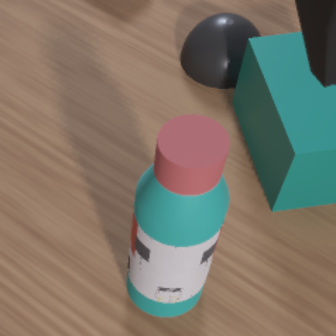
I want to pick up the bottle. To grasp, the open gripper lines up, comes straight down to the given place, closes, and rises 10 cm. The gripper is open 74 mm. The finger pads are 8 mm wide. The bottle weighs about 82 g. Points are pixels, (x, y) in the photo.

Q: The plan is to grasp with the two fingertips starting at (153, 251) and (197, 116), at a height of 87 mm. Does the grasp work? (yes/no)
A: yes
